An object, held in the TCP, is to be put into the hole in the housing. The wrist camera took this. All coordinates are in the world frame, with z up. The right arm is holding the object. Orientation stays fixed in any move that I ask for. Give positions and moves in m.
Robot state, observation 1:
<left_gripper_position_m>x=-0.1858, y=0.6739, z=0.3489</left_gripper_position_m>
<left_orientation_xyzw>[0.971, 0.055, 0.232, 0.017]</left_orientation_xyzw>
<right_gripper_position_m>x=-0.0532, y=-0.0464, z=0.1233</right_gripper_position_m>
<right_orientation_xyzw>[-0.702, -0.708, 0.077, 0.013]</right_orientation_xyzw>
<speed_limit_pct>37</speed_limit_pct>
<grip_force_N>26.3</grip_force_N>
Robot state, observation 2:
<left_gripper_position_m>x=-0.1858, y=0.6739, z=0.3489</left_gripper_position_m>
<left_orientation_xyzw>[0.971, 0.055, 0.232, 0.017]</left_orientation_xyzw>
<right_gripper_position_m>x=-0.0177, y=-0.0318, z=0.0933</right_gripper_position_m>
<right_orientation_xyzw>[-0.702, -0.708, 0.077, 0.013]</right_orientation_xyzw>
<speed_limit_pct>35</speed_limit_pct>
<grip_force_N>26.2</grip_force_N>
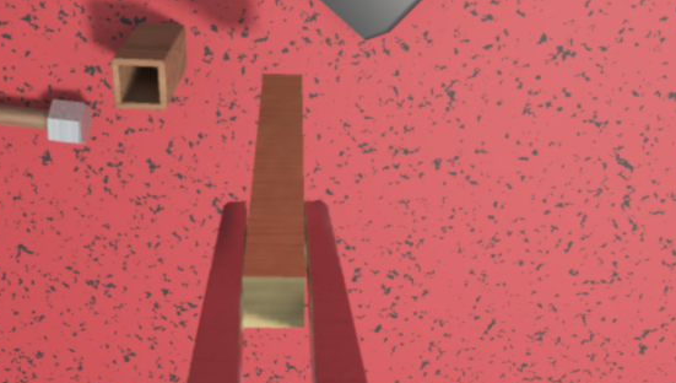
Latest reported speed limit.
35%
